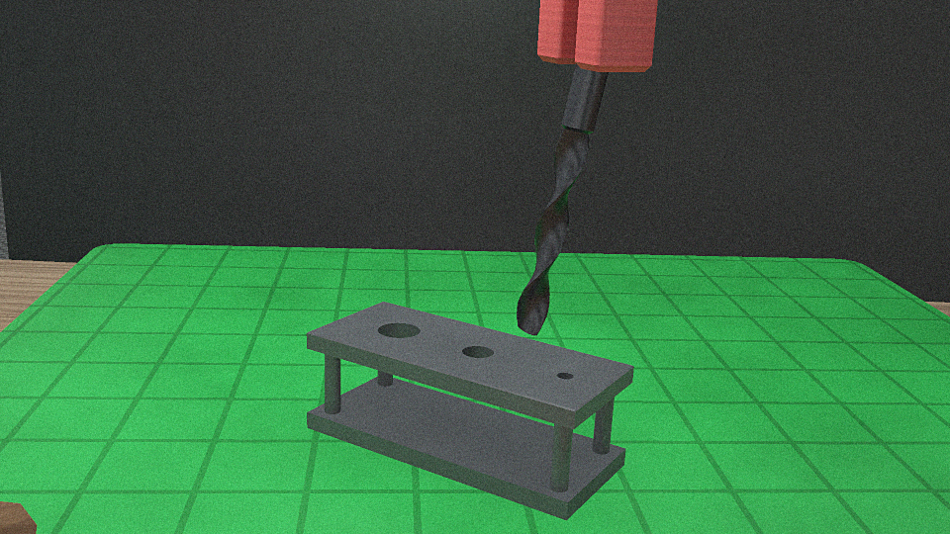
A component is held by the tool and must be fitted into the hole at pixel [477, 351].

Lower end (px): x=527, y=330
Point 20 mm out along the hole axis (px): x=481, y=285
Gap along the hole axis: 8.3 mm
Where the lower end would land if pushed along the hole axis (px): x=525, y=357
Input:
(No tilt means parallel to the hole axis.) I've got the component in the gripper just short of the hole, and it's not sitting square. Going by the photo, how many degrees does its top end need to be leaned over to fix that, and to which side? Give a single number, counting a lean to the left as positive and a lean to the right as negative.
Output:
10°
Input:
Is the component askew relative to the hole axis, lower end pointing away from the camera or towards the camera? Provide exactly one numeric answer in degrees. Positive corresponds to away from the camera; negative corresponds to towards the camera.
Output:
-4
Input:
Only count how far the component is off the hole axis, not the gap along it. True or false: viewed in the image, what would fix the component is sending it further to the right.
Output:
False
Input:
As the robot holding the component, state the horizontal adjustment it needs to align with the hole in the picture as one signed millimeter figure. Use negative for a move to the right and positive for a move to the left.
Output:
+13.7 mm
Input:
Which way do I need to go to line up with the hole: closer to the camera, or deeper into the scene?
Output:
Deeper into the scene.
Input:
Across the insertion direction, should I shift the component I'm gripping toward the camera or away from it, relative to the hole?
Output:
I should shift it away from the camera.
